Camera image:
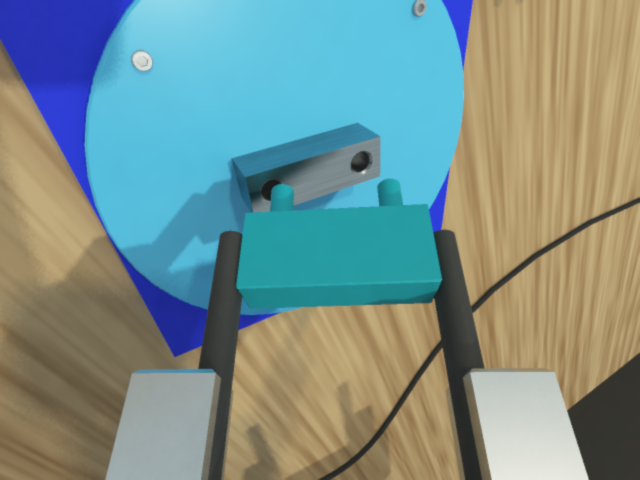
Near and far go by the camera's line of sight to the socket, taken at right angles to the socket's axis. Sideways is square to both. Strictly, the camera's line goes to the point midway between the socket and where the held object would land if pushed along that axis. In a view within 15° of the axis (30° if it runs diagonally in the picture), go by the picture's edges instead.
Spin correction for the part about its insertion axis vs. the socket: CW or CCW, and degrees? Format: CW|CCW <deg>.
CW 4
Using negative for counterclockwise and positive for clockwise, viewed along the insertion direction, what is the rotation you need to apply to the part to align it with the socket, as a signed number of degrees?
+4°
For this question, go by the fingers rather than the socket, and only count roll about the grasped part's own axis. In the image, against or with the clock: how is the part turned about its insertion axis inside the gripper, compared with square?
against the clock
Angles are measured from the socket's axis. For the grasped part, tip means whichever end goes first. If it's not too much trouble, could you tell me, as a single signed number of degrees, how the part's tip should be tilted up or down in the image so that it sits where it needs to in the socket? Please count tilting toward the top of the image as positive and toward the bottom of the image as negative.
-33°
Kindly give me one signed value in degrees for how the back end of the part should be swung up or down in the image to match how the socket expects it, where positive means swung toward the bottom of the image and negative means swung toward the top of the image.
-33°
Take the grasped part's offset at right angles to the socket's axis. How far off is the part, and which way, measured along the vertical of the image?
1 mm toward the top
